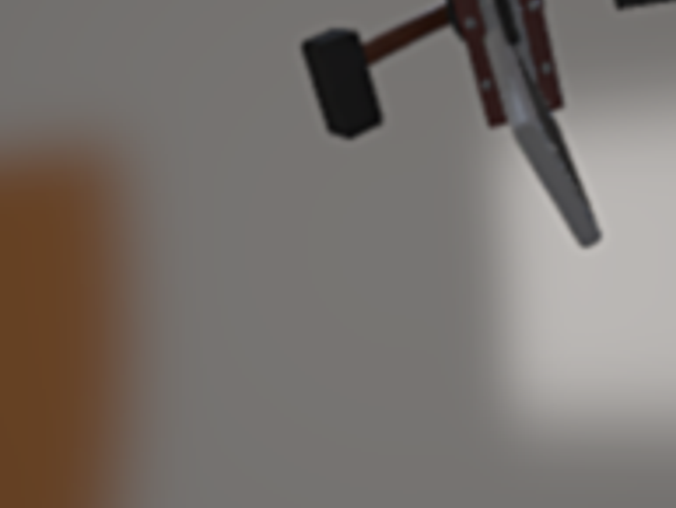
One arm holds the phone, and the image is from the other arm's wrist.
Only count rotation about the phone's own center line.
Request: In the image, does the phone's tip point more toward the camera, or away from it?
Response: toward
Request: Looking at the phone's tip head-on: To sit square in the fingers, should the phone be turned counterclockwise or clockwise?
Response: clockwise
